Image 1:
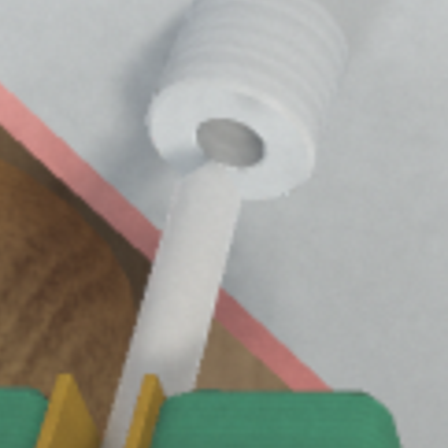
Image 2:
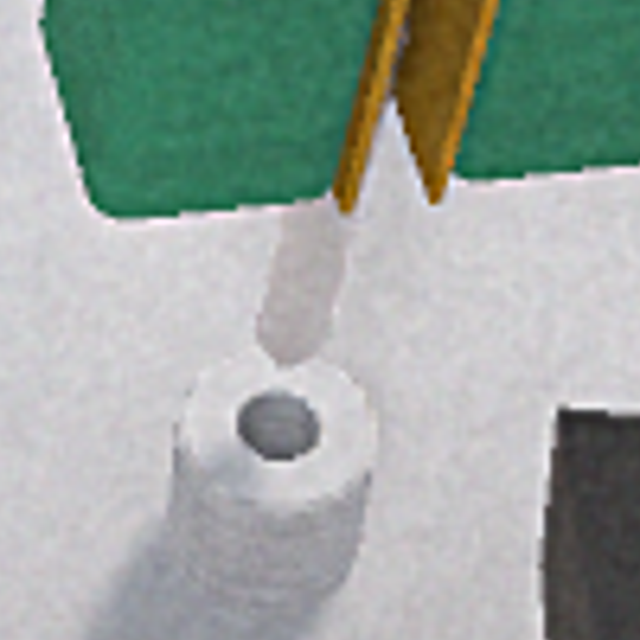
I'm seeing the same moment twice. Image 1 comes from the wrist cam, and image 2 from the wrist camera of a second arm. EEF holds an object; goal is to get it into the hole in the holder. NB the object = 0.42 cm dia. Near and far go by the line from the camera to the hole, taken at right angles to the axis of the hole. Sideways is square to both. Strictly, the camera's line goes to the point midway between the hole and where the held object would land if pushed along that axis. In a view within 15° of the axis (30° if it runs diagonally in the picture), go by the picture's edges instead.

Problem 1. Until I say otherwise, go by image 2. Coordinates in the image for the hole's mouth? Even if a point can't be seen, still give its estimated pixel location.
(278, 425)
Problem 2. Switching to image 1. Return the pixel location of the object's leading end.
(215, 168)
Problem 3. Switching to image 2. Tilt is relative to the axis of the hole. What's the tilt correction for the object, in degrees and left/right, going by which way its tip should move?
4° right
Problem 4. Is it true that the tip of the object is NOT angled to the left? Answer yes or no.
no
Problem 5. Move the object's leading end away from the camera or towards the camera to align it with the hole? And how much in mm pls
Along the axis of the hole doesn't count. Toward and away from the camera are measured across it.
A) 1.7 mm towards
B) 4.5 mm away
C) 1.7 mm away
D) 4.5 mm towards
A
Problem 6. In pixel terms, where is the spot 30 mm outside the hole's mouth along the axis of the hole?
(329, 83)
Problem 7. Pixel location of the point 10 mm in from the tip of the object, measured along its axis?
(312, 247)
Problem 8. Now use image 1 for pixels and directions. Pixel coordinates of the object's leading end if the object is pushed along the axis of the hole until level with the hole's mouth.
(230, 128)
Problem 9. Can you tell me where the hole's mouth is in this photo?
(230, 145)
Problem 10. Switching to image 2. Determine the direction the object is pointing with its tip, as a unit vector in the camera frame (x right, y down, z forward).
[-0.16, 0.74, 0.65]
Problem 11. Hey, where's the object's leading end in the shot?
(284, 359)
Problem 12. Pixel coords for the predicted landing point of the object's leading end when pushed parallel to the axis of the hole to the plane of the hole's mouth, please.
(278, 400)
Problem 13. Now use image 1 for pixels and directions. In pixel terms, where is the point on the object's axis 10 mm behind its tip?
(184, 282)
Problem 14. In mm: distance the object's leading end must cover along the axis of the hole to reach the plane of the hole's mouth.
3.8 mm
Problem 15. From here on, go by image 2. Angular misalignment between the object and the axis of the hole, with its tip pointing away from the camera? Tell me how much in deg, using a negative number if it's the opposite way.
-1
